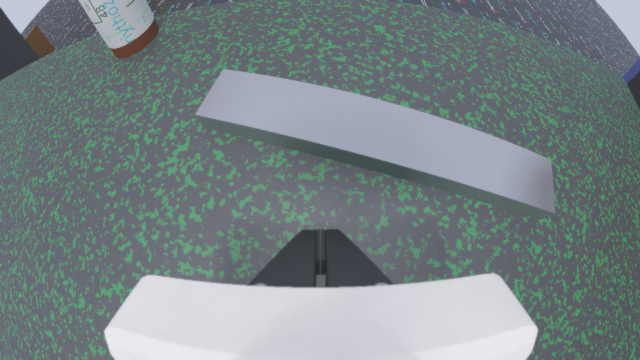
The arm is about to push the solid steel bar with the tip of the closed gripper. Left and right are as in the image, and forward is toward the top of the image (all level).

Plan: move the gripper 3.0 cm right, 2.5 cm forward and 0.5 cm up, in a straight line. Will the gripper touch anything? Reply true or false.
false

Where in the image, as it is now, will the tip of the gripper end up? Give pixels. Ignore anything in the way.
(380, 184)

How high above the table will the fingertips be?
1.4 cm

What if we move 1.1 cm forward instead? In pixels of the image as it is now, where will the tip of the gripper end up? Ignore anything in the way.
(319, 215)

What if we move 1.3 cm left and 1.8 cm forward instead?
(295, 201)

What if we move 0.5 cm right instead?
(330, 236)

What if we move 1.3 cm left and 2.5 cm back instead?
(293, 287)

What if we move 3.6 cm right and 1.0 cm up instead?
(396, 230)

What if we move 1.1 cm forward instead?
(320, 214)
